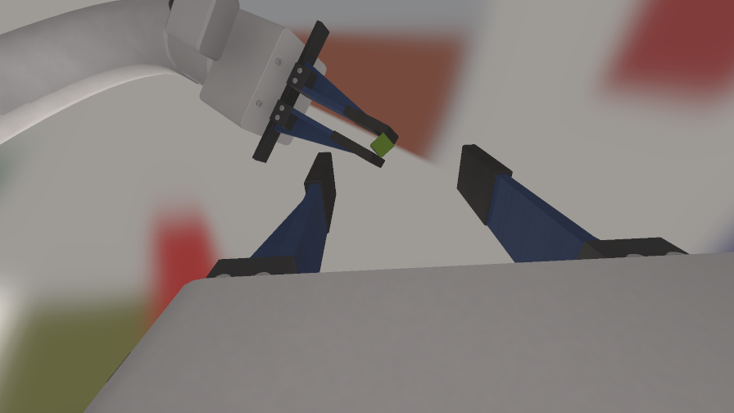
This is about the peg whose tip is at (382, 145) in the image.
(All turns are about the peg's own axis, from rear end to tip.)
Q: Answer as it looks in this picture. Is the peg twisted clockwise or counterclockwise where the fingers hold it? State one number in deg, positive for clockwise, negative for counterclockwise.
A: 18.5

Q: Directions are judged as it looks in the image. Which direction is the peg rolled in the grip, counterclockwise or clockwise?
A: Clockwise
